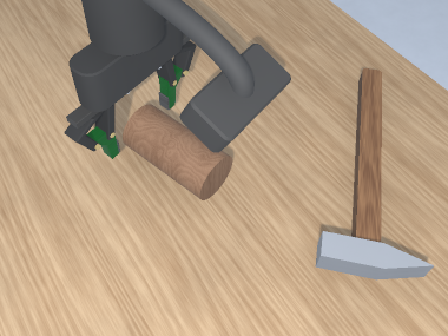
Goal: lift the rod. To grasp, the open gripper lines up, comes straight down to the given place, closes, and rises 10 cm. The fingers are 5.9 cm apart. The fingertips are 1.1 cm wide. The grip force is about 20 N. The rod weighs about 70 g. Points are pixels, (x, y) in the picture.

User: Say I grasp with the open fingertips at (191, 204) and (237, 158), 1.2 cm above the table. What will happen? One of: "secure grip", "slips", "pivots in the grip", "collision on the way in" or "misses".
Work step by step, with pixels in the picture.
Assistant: Way in: clear.
The fingers overlap it by 3.0 cm from their tips.
Width at the pads: 4.1 cm
Once gripped, the pads press on it head-on.
Weight: about 70 g
Center of mass: (176, 150), 4.1 cm horizontally from the middle of where it's gripped
The pads can hold that.
Answer: secure grip
